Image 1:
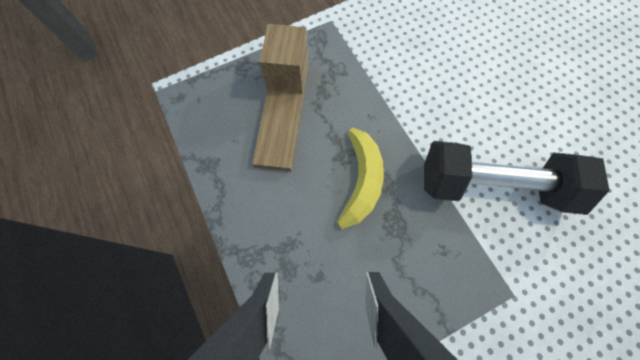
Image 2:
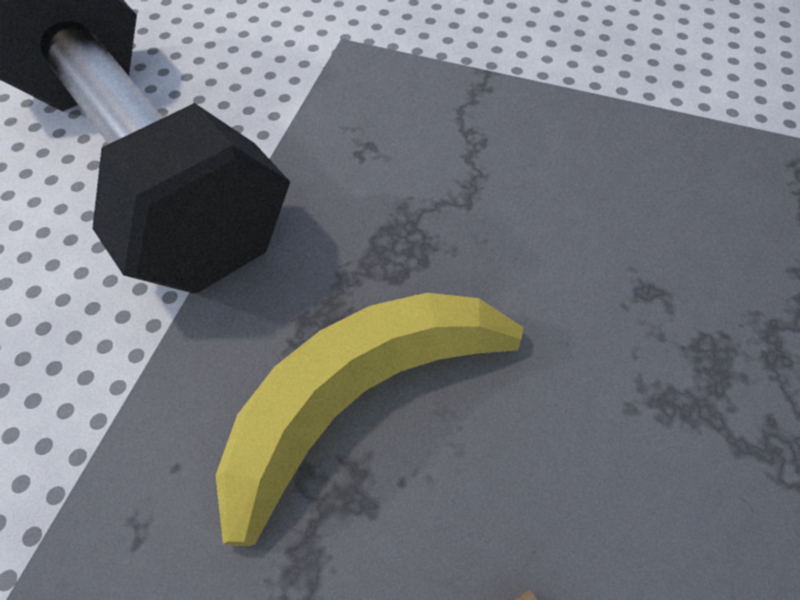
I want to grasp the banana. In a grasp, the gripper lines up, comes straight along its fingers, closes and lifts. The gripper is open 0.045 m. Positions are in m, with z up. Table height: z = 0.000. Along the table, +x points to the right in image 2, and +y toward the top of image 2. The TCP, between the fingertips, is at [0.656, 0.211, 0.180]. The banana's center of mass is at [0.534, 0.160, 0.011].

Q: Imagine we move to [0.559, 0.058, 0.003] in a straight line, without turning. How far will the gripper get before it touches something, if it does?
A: About 0.234 m
